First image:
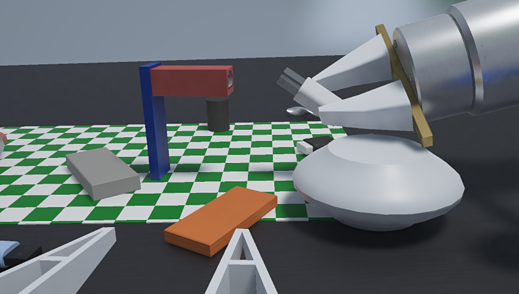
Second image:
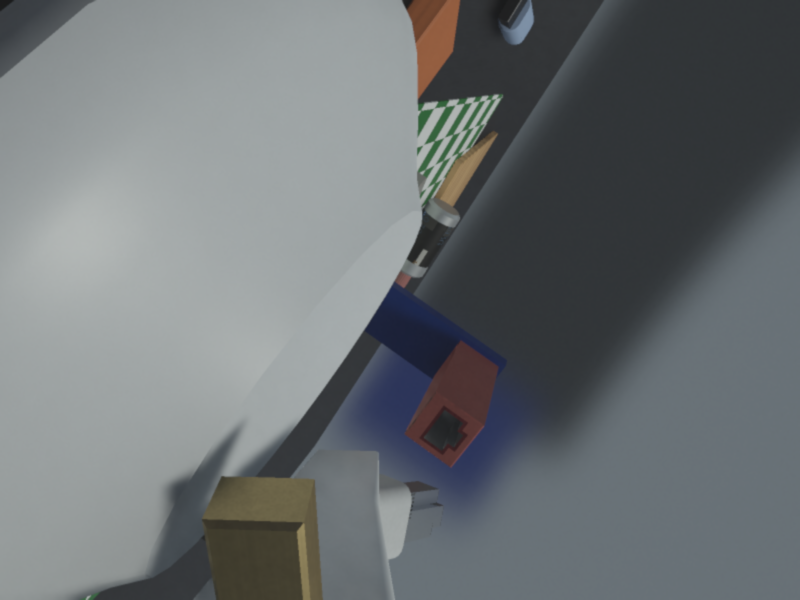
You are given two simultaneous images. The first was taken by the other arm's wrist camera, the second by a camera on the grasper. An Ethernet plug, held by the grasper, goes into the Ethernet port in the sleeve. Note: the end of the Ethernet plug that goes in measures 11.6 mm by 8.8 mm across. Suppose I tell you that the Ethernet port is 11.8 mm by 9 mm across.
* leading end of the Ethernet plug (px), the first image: (281, 74)
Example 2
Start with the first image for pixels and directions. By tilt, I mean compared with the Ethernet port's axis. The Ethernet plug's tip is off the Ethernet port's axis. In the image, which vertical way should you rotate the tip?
Down
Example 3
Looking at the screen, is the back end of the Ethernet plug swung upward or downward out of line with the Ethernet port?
downward
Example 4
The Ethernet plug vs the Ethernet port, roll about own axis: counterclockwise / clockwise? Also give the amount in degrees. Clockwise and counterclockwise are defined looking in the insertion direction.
counterclockwise, 31°
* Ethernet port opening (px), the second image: (443, 430)
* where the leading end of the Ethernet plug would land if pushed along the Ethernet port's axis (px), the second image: (447, 444)
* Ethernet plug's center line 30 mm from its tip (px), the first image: (319, 100)
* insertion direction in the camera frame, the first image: [-0.99, -0.03, 0.15]
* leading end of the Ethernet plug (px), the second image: (424, 508)
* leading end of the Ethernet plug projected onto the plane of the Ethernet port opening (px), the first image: (231, 74)
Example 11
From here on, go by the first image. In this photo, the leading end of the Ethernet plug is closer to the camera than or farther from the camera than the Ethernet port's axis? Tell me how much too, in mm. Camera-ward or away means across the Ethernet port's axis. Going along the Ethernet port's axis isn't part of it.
farther, 2.3 mm
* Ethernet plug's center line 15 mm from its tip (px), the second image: (386, 514)
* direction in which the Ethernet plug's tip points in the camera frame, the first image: [-0.82, -0.57, 0.02]
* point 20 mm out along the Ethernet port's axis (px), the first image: (260, 80)
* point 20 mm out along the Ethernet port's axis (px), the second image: (430, 463)
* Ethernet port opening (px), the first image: (230, 80)
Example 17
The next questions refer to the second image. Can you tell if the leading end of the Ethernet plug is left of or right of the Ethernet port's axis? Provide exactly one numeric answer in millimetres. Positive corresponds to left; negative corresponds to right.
-2.6
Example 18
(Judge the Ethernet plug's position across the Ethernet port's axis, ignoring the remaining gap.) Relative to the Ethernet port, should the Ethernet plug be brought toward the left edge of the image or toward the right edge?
It should be brought toward the left edge.
